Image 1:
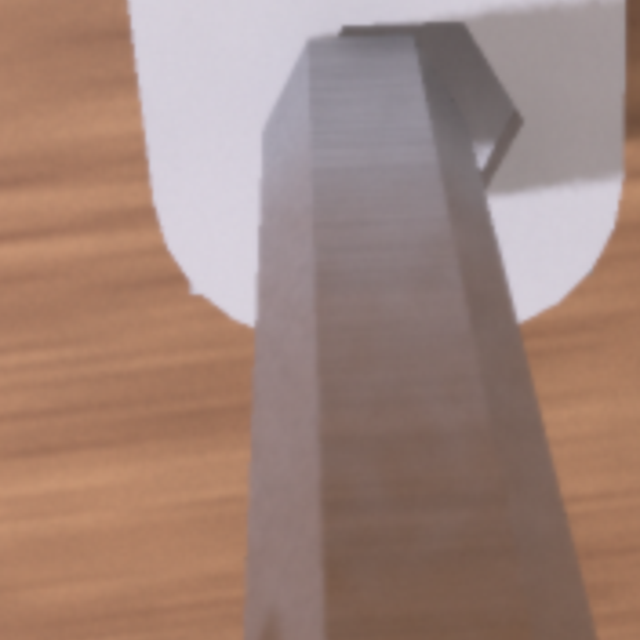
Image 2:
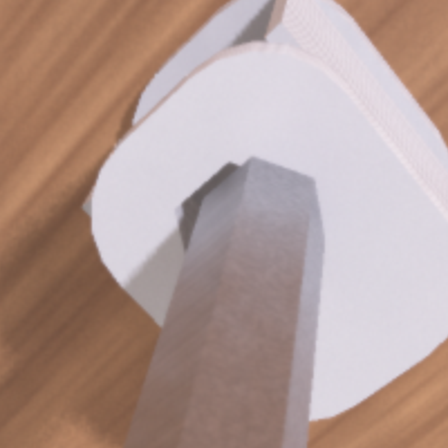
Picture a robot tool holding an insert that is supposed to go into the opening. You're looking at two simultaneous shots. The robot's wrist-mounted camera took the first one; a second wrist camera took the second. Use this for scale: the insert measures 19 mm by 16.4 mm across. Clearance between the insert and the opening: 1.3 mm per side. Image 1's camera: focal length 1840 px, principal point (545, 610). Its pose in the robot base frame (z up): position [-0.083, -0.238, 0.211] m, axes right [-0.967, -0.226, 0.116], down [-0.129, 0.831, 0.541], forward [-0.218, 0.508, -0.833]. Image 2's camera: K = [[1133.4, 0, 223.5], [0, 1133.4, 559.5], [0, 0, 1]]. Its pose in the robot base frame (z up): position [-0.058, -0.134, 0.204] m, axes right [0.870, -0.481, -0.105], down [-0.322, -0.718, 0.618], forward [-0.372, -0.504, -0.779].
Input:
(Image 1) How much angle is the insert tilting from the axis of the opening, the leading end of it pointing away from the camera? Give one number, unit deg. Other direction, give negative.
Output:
0
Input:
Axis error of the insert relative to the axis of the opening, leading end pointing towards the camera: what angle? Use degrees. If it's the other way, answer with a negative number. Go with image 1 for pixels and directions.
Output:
0
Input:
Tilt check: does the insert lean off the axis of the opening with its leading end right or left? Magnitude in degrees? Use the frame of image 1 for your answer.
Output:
0°
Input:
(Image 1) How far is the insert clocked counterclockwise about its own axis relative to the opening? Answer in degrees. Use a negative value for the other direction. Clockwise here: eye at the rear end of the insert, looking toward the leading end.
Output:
0
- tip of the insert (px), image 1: (365, 125)
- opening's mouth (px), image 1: (407, 126)
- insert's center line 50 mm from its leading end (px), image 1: (390, 354)
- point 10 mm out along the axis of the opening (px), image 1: (413, 162)
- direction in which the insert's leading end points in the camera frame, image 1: [-0.12, -0.54, 0.83]
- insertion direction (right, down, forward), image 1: [-0.12, -0.54, 0.83]
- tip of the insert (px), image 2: (264, 219)
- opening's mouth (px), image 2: (244, 233)
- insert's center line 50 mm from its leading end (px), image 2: (230, 389)
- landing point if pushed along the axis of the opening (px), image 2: (265, 219)
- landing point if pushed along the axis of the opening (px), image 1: (365, 125)
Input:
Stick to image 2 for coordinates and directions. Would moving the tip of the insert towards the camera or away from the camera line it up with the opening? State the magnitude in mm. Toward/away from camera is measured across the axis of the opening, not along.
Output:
away, 2.9 mm
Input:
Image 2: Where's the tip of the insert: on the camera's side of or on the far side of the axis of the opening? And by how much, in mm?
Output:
camera's side, 2.9 mm
